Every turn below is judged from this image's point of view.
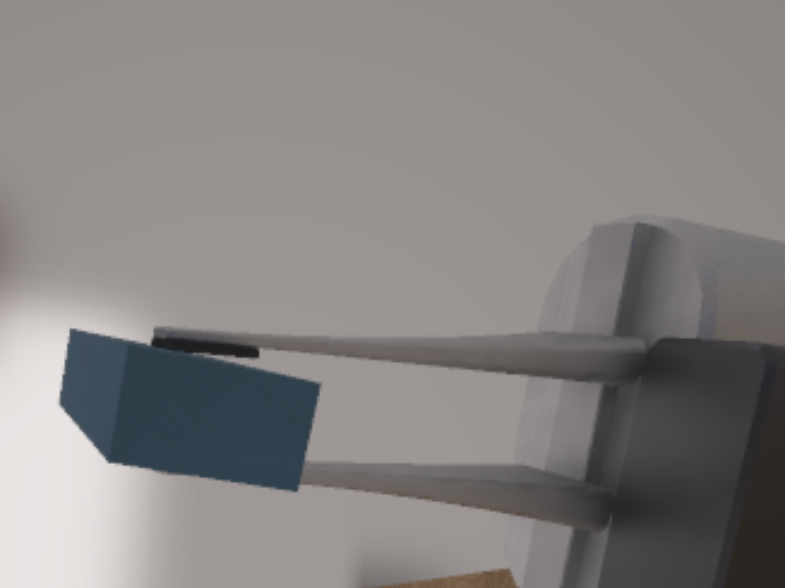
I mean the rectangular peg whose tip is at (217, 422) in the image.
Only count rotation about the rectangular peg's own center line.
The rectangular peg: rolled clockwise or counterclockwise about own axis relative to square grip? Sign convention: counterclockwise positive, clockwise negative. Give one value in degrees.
-6

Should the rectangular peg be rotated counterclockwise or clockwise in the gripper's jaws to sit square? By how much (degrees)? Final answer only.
6° counterclockwise
